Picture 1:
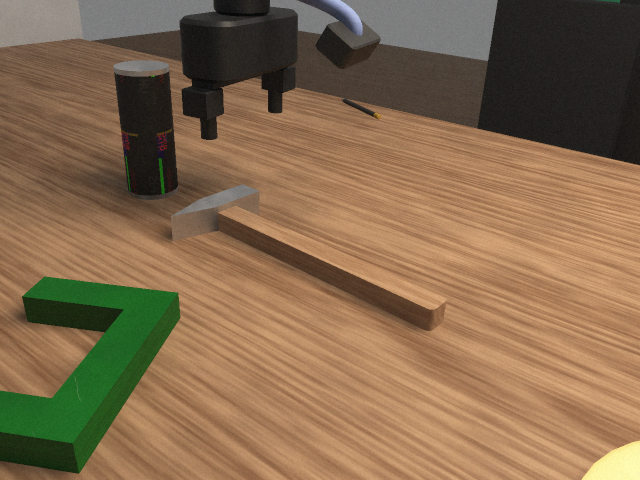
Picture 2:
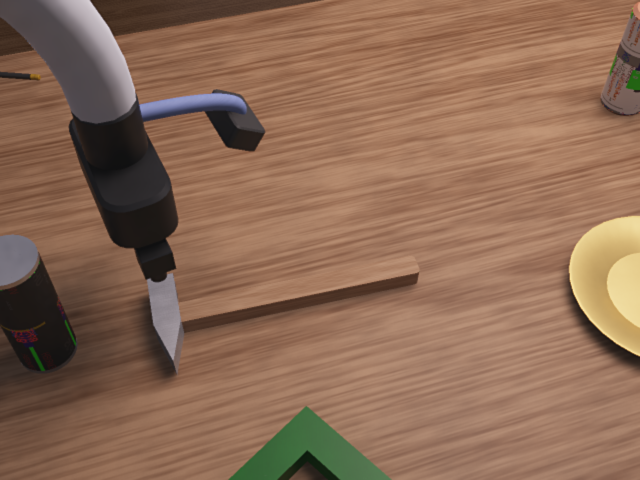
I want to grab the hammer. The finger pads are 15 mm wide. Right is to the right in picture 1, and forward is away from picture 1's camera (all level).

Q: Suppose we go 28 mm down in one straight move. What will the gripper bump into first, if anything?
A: Nothing
